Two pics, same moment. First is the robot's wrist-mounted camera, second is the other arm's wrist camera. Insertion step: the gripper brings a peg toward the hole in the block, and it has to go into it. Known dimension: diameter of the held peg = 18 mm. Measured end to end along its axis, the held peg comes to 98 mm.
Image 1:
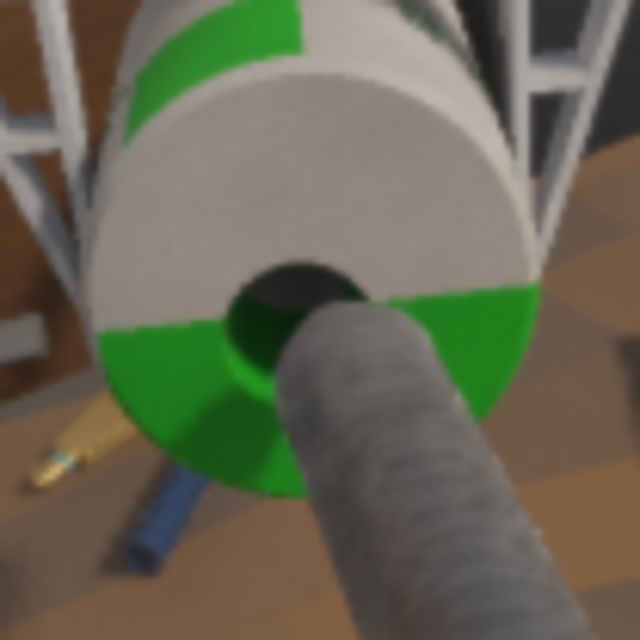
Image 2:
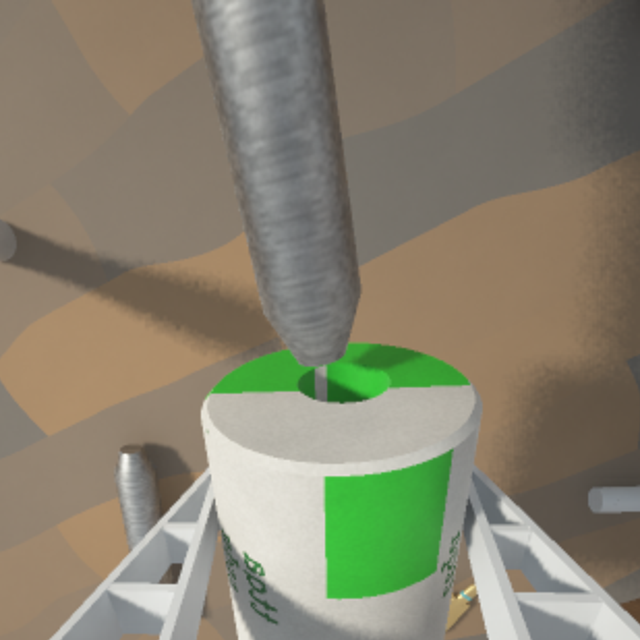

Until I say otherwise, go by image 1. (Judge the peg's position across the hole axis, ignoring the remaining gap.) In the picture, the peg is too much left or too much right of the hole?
Too much right

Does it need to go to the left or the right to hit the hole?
left

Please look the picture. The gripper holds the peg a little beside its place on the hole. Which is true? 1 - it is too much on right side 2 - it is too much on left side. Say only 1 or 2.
1

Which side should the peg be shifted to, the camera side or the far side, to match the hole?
The far side, 2.1 mm.

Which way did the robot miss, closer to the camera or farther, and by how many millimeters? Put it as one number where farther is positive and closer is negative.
-2.1 mm

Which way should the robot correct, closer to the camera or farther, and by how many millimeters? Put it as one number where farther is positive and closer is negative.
+2.1 mm

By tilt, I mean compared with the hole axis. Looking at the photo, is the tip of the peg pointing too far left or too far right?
It's pointing too far left.
